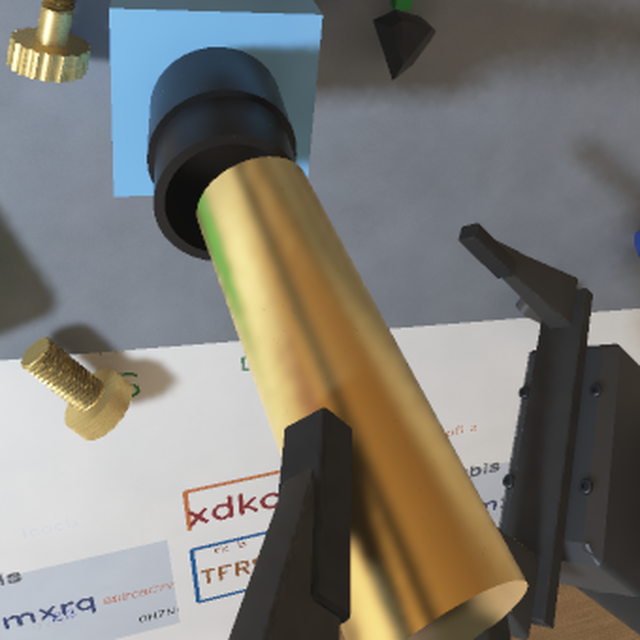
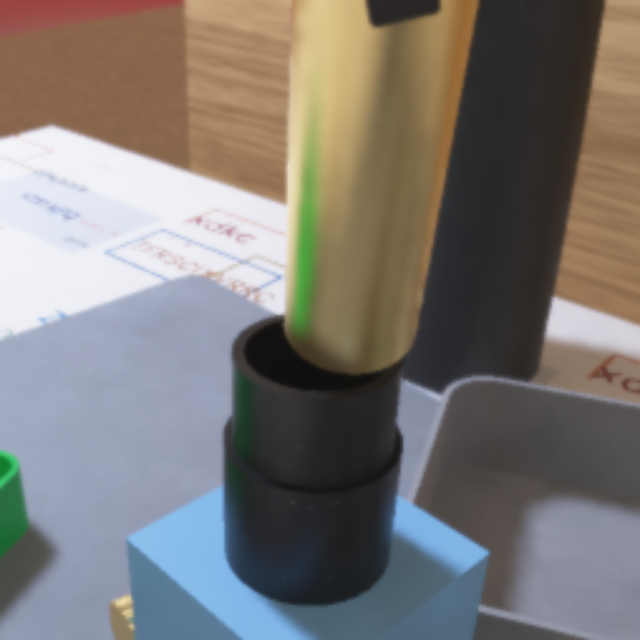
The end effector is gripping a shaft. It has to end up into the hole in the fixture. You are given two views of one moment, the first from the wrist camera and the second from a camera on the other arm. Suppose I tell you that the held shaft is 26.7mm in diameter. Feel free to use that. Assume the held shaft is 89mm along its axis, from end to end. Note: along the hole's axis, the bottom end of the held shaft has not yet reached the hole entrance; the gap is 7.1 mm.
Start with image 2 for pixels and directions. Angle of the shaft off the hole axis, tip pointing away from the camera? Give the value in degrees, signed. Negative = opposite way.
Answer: 18
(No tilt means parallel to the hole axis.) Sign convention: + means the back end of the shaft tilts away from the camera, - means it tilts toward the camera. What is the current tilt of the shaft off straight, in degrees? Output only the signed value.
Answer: -18
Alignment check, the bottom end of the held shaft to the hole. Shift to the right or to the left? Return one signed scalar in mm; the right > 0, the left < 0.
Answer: -6.2
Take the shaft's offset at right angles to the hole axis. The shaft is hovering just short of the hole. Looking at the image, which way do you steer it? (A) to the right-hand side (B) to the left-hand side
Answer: B
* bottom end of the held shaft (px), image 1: [254, 201]
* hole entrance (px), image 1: [230, 200]
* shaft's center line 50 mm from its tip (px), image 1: [338, 391]
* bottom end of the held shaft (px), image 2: [349, 323]
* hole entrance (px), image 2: [317, 351]
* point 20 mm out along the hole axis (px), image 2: [322, 262]
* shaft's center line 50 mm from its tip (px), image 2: [372, 106]
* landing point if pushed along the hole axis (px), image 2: [347, 353]
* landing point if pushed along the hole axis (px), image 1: [250, 185]
